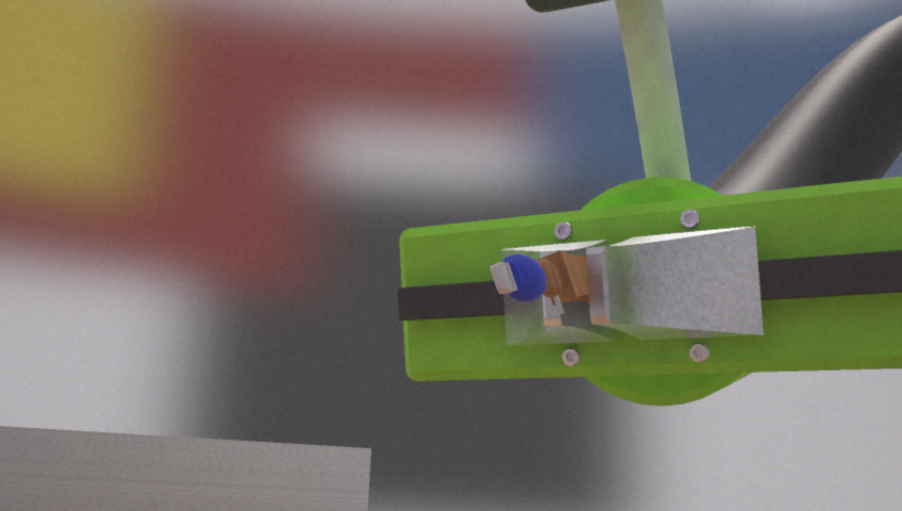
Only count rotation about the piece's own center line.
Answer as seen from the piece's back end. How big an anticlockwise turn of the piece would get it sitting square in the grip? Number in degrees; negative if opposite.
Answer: +16

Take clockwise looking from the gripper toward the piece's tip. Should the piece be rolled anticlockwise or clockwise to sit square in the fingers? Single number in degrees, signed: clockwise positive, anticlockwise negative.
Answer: -16

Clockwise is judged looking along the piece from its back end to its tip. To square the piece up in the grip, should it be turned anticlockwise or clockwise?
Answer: Anticlockwise

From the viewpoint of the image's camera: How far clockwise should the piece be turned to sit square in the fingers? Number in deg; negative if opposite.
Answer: +16
